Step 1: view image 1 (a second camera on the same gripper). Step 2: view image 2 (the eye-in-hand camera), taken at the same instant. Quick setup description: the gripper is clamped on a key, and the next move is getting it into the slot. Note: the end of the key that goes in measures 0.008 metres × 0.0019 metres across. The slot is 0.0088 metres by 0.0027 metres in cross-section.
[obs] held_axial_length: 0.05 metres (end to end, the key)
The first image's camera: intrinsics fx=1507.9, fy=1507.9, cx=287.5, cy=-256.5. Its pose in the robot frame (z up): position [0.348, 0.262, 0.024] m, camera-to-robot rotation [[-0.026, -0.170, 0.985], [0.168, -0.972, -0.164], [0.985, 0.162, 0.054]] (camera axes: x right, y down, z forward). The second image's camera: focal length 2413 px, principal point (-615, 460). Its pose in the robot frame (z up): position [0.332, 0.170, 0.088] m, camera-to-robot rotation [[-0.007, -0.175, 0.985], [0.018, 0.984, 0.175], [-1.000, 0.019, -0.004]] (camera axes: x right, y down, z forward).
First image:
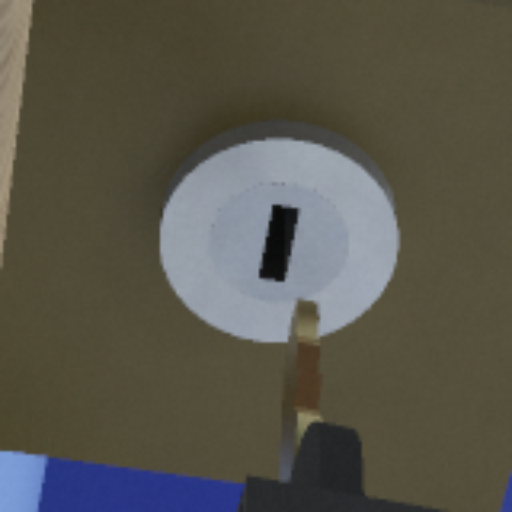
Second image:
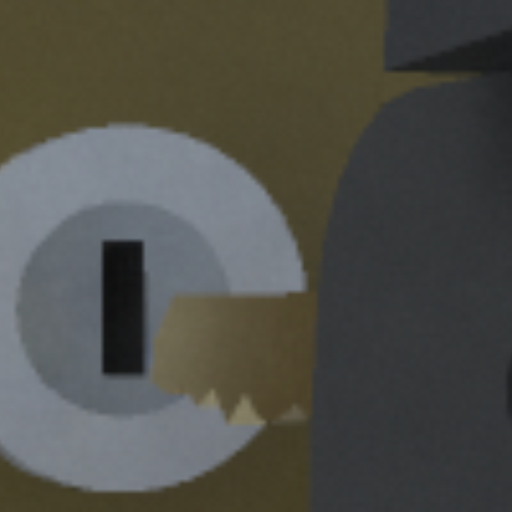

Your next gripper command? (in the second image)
Turn the key 3° counterclockwise, as seen from its rear end. Move the key 3 mm up in the image and 2 mm away from the camera. Then guide it straight in.
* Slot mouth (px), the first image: (278, 243)
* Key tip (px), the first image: (304, 311)
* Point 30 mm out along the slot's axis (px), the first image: (277, 474)
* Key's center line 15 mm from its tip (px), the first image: (302, 429)
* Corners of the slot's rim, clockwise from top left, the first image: (272, 204), (300, 208), (284, 281), (258, 278)
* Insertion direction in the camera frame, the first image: [0.00, -0.31, 0.95]
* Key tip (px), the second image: (168, 362)
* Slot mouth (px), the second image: (123, 309)
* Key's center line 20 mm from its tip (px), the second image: (309, 372)
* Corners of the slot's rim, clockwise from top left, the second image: (102, 241), (144, 241), (145, 376), (103, 377)
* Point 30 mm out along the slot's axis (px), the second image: (301, 293)
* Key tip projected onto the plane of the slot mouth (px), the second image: (96, 364)
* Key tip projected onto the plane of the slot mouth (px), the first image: (302, 216)
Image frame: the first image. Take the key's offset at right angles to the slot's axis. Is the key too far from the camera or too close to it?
Too close to the camera, by 3 mm.
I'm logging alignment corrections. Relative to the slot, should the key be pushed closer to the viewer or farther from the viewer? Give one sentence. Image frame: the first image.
It should be pushed farther from the viewer.
